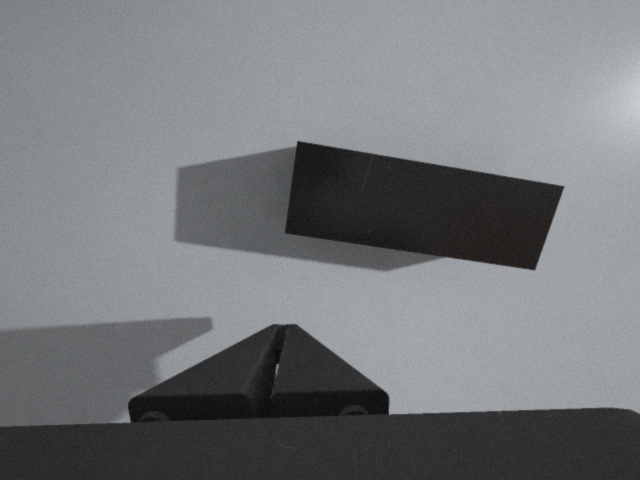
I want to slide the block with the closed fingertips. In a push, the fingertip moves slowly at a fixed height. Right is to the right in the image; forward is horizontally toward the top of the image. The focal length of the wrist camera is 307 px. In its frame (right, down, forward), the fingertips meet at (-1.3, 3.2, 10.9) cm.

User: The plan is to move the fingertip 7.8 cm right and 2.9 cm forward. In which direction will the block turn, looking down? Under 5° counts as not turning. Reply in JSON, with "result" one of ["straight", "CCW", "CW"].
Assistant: {"result": "CCW"}
